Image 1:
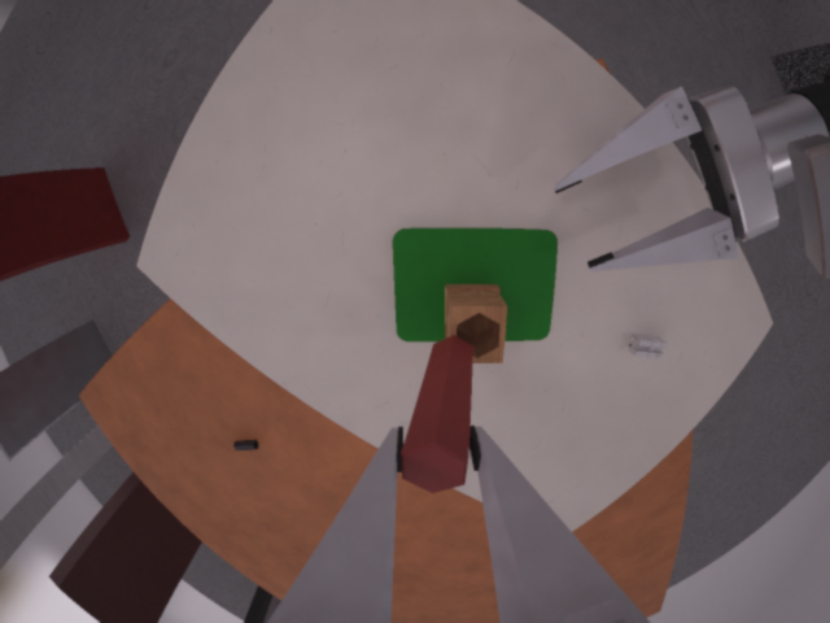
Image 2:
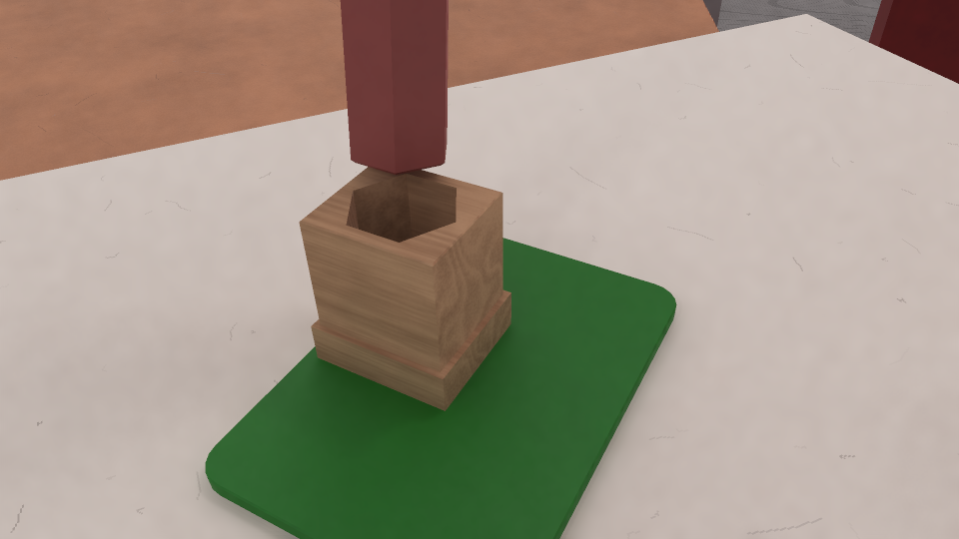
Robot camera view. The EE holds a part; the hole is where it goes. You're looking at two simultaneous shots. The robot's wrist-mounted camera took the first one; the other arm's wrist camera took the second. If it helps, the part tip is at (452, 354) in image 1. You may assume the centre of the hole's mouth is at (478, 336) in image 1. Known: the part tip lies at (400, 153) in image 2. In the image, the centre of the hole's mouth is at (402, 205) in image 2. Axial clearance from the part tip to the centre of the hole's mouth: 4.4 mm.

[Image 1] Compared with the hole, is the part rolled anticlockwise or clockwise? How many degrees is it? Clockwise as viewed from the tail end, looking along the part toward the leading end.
1° clockwise
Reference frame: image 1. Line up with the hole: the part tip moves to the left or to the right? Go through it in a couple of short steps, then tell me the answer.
Leading end at (452, 354), hole at (478, 336)
Gap along the axis ≈ 4.4 mm
Pushed straight in, it lands at (452, 352)
Its miss has a component of 28.3 px to the left
Scale that way ≈ 1.45 px/mm
Offset = 28.3 / 1.45 = 19.5 mm
Final answer: right
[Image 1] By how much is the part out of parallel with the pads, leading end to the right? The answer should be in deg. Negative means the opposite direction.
10
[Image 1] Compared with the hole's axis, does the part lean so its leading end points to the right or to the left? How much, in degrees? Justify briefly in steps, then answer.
Leading end at (452, 354)
50 mm back along its center line: (446, 395)
If it were straight, that would be at (456, 395)
The difference has a component of 10.0 px to the left
At about 1.81 px/mm, that's 10.0 / 1.81 = 5.5 mm
Its tail end leans asin(5.5 / 50) = 6° that way, so its leading end points to the right
Final answer: 6° right
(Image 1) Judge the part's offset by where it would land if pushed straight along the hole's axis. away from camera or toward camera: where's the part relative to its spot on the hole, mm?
away from camera, 8.0 mm
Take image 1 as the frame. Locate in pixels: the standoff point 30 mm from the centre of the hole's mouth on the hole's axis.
(483, 355)
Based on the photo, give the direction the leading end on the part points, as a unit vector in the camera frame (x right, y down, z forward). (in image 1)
[0.17, -0.33, 0.93]
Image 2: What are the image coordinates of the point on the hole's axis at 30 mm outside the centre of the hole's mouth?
(393, 107)
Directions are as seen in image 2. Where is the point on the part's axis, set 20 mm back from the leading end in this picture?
(398, 88)
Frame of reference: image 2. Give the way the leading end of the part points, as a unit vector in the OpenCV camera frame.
[-0.03, 0.84, 0.55]
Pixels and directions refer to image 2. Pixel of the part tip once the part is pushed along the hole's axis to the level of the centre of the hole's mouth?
(401, 166)
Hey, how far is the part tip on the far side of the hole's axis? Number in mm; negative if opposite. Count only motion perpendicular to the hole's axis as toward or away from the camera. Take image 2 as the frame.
21.1
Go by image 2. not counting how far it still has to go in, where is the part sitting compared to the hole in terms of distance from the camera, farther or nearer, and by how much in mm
farther, 21.1 mm
